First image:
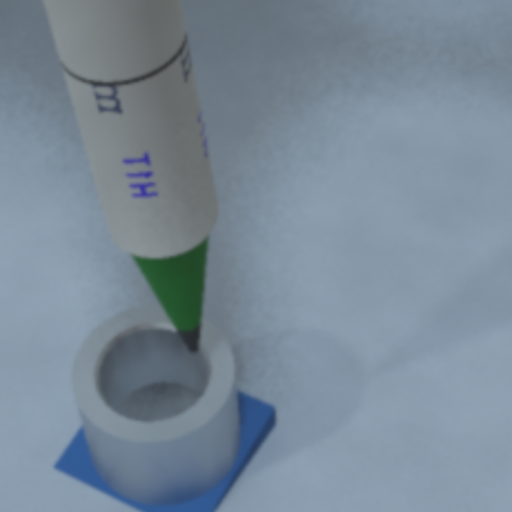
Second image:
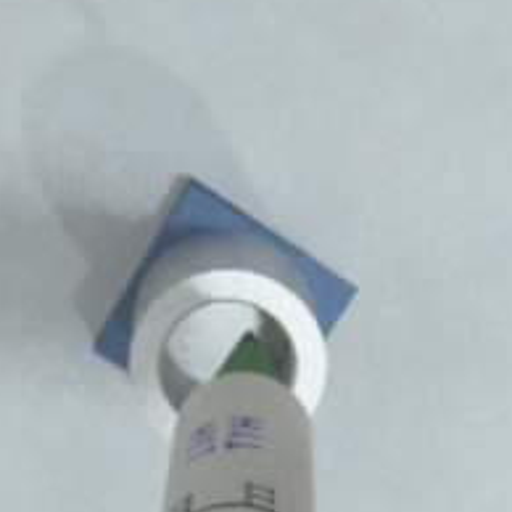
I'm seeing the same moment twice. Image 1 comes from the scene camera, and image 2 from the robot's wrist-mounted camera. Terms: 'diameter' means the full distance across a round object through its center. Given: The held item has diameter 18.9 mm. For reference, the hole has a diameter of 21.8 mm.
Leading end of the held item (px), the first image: [193, 349]
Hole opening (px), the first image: [152, 370]
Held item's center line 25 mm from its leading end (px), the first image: [173, 263]
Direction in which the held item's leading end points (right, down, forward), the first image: [0.19, 0.65, 0.73]
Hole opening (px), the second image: [228, 367]
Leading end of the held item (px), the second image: [249, 335]
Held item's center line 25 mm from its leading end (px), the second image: [245, 401]
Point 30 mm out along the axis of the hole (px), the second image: [232, 434]
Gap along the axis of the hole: 11.0 mm
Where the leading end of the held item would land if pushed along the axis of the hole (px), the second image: [247, 315]
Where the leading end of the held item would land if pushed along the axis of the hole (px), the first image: [198, 380]
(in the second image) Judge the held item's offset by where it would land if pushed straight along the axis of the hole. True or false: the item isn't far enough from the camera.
True
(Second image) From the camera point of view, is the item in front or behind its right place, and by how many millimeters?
In front, 8.7 mm
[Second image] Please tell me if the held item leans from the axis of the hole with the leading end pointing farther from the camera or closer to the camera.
Closer
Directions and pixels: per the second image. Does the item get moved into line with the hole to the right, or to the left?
left
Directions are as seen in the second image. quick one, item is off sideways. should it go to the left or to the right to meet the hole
to the left
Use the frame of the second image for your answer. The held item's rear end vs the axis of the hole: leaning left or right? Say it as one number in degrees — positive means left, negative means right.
3
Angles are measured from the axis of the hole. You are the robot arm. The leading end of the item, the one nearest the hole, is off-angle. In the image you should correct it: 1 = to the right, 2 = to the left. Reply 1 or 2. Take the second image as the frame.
2
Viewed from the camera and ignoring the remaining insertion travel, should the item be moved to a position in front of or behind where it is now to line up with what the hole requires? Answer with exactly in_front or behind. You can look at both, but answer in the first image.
behind
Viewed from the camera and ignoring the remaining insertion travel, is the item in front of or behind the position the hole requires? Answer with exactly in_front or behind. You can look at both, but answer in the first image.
in_front
